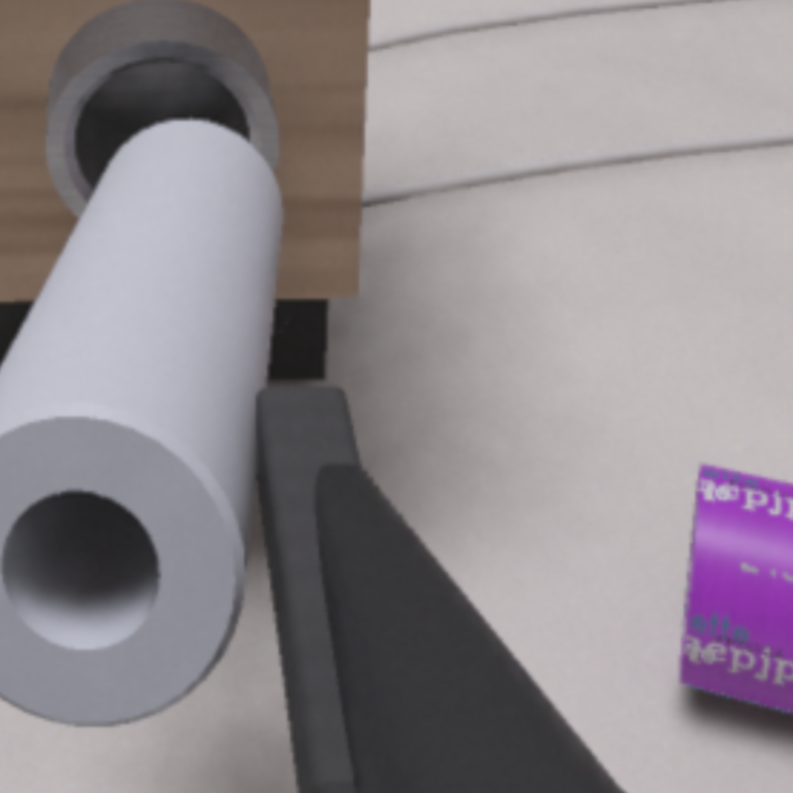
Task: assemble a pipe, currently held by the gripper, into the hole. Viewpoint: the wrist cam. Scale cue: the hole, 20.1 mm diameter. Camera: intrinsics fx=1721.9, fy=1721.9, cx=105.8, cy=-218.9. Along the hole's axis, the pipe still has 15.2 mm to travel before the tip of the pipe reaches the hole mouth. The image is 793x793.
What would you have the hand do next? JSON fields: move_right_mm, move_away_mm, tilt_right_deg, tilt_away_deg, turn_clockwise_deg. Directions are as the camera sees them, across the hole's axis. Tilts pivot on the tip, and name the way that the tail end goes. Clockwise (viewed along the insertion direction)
{"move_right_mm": -2.4, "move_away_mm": 0.7, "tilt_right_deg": 6, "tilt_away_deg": 17, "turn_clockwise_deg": 0}
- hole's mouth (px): (162, 146)
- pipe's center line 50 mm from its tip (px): (135, 388)
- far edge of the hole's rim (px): (168, 224)
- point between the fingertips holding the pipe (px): (103, 430)
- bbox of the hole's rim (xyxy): [74, 67, 250, 223]
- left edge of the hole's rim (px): (74, 153)
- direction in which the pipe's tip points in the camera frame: [0.13, -0.02, 0.99]
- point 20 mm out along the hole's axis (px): (169, 245)
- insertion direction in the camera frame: [0.00, -0.30, 0.95]
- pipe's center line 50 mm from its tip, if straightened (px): (222, 563)
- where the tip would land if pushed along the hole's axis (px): (182, 139)
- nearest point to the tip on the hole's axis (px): (167, 219)
